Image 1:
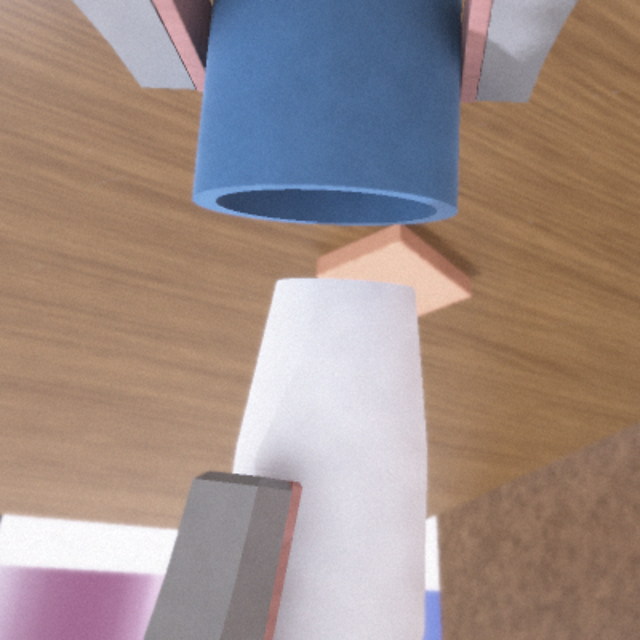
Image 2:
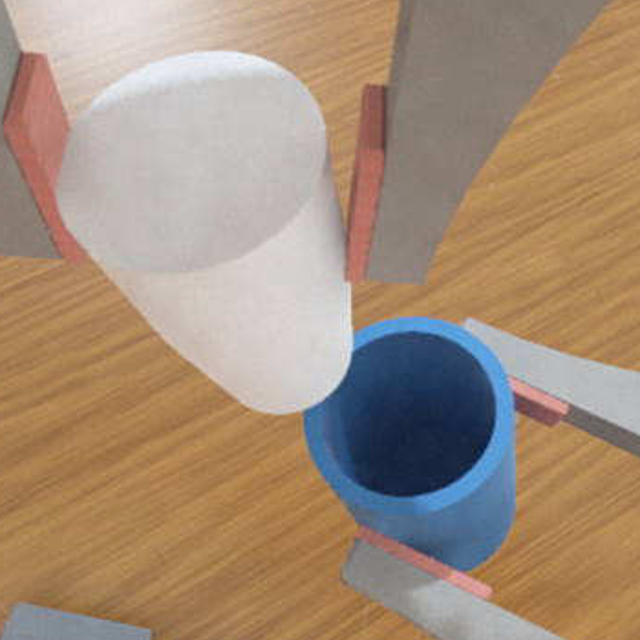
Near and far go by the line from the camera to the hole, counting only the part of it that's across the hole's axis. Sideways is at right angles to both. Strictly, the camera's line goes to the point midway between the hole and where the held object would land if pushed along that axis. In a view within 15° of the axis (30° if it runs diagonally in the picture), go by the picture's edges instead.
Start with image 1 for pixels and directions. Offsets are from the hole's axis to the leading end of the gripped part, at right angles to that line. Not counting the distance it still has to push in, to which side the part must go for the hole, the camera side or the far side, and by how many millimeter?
To the camera side, 17.3 mm.
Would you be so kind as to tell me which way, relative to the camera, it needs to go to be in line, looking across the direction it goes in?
Toward the camera
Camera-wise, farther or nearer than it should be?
Farther
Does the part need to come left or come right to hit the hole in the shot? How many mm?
Left, 2.8 mm
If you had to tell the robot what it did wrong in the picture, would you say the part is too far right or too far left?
I'd say it's too far right.
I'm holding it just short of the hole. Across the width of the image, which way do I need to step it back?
To the left.
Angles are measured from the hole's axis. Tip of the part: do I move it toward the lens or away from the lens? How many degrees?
Toward the lens, 2°
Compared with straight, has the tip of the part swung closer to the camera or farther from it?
farther
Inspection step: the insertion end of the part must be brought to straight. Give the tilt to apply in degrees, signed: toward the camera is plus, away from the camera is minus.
2°
